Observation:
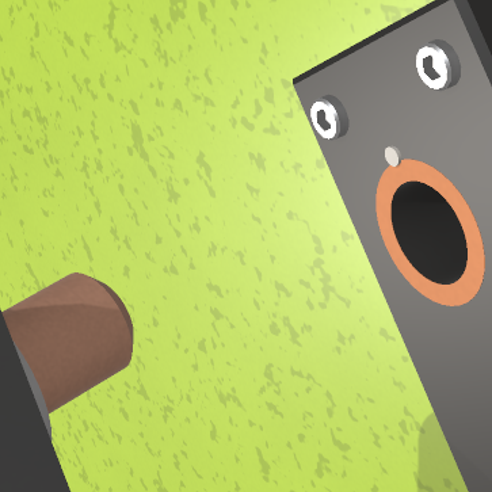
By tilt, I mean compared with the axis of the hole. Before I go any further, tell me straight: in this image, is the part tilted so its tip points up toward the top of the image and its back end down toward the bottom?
Yes
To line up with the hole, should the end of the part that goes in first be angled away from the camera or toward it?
toward
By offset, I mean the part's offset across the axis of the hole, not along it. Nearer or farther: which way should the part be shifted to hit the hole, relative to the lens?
Nearer
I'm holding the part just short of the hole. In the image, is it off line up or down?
up
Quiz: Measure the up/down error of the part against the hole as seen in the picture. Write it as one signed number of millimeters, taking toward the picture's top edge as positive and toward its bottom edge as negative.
+4.9 mm
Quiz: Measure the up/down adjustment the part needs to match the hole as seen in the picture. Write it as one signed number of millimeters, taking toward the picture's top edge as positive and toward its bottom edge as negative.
-4.9 mm
